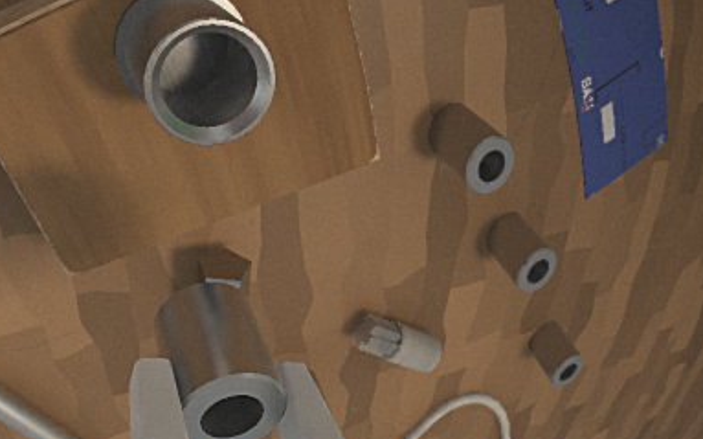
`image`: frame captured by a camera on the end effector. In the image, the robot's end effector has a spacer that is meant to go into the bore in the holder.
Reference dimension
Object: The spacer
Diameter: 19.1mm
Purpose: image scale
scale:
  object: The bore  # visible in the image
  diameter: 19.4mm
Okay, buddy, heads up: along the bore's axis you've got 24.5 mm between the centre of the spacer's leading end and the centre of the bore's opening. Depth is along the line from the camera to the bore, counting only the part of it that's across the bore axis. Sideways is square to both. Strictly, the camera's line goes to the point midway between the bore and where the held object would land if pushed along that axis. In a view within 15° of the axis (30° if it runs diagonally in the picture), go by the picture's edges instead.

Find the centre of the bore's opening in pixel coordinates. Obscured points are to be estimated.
(212, 84)
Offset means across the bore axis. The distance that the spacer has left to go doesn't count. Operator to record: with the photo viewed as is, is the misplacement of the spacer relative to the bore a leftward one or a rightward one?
Leftward
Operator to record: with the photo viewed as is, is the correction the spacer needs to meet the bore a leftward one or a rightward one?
Rightward
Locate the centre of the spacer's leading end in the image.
(203, 322)
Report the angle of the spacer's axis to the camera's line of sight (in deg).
44.4°
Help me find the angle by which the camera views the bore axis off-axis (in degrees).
25.7°
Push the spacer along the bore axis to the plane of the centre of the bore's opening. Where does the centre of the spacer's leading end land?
(176, 246)
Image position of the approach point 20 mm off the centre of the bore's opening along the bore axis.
(247, 128)
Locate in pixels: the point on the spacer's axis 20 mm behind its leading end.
(228, 405)
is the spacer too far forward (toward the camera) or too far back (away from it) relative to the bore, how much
too far back, 29.6 mm
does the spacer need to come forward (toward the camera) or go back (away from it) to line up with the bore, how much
forward, 29.6 mm
